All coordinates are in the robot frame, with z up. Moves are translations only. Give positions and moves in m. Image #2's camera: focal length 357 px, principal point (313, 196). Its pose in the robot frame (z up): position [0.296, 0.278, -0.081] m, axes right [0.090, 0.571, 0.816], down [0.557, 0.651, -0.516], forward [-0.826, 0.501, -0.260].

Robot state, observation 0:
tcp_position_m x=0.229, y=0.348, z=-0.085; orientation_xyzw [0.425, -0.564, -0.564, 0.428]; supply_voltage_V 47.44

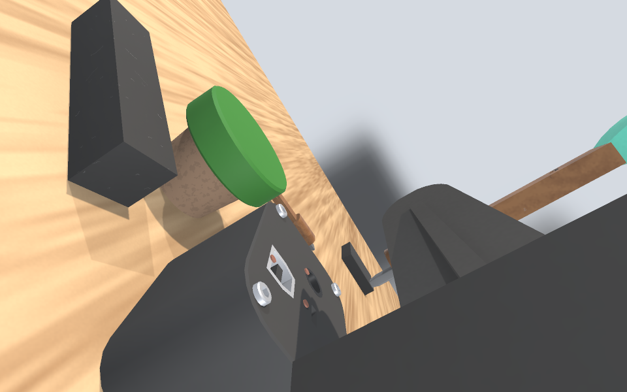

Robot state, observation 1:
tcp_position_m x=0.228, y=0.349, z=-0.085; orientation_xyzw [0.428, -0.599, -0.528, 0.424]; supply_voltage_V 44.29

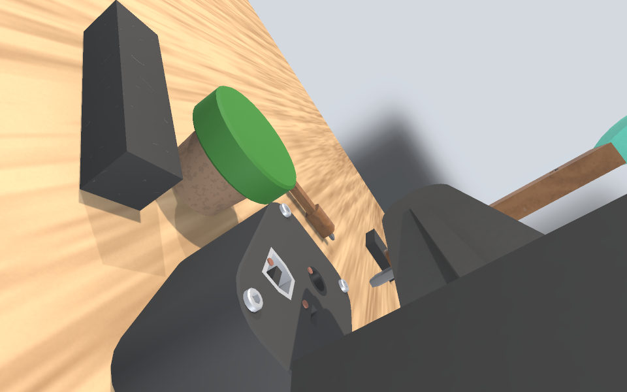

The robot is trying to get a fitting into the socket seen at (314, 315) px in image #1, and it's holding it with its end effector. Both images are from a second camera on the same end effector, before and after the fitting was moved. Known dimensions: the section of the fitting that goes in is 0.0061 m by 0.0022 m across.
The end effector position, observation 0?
x=0.229, y=0.348, z=-0.085

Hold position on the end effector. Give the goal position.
x=0.228, y=0.349, z=-0.085
